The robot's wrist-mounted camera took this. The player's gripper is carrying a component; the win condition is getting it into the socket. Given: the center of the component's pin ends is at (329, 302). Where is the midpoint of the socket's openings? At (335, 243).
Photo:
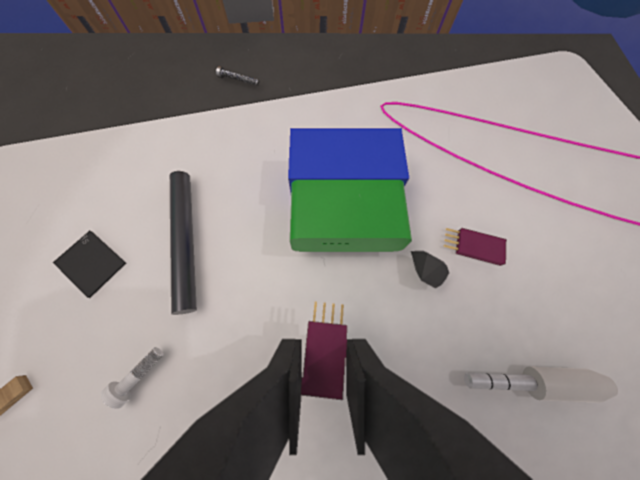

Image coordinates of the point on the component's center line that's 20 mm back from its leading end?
(324, 358)
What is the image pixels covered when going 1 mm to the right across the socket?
2.1
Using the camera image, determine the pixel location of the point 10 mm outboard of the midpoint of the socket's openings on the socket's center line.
(336, 264)
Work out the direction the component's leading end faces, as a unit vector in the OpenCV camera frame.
[0.10, -0.95, 0.30]
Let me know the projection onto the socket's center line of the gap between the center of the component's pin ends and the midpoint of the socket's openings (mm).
28.6 mm
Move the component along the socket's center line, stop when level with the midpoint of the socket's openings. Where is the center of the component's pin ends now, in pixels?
(327, 235)
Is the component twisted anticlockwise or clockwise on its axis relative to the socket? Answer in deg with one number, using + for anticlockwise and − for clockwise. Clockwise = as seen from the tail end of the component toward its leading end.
0
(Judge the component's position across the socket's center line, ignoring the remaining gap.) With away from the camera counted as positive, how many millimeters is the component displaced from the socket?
-11.6 mm
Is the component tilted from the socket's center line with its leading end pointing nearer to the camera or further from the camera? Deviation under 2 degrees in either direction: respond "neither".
Nearer
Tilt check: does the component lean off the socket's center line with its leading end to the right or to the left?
Right
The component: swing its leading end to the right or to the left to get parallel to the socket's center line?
Left
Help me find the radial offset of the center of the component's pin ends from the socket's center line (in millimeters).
12.1 mm
